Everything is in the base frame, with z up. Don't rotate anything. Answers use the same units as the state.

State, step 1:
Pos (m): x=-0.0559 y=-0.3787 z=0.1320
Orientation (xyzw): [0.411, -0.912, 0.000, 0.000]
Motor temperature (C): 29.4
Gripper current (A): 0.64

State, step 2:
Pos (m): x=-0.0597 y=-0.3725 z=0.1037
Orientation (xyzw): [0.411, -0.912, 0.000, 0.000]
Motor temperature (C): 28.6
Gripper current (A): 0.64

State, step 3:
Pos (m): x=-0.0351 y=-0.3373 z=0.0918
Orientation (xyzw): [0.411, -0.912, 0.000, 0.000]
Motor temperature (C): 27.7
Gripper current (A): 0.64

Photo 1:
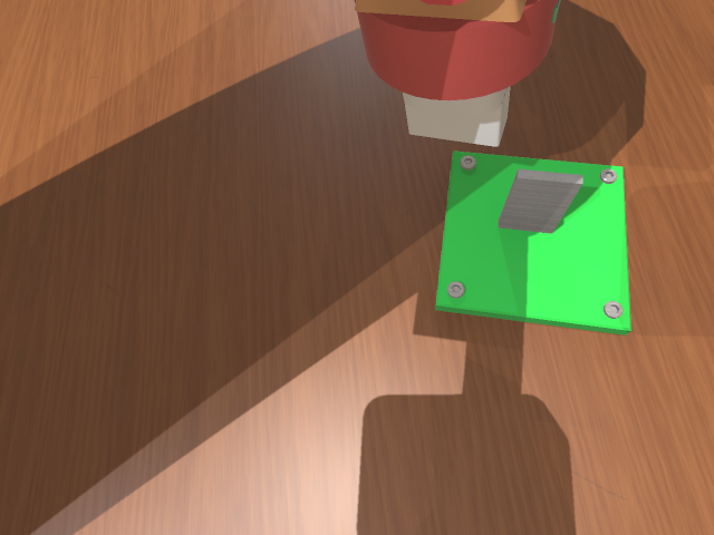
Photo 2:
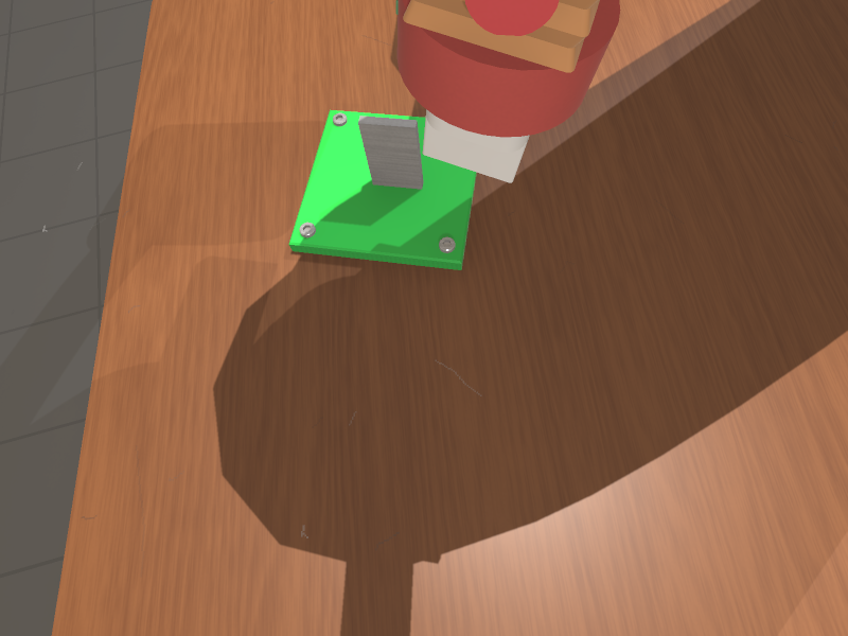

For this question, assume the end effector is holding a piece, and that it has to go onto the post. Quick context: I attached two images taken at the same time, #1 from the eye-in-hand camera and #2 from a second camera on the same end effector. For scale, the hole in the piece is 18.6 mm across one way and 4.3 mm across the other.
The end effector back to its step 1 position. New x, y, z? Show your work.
Now at x=-0.0351 y=-0.3373 z=0.0918
Move by x=-0.0208 y=-0.0414 z=0.0402
x: -0.0351 - 0.0208 = -0.0559
y: -0.3373 - 0.0414 = -0.3787
z: 0.0918 + 0.0402 = 0.1320
So: x=-0.0559 y=-0.3787 z=0.1320

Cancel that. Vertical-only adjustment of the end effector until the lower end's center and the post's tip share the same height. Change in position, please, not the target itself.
x=0.0000 y=0.0000 z=-0.0033

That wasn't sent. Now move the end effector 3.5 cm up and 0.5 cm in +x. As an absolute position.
x=-0.0301 y=-0.3373 z=0.1268
